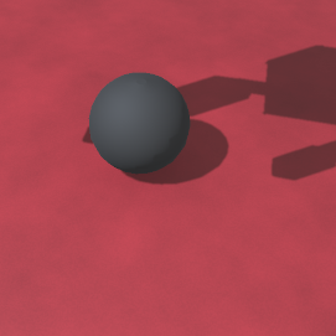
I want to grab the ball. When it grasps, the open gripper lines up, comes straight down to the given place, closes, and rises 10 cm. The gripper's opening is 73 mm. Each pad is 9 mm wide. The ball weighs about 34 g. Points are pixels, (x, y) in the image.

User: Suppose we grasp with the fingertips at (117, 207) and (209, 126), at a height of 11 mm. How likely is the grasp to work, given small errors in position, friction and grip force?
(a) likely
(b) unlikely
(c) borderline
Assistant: c
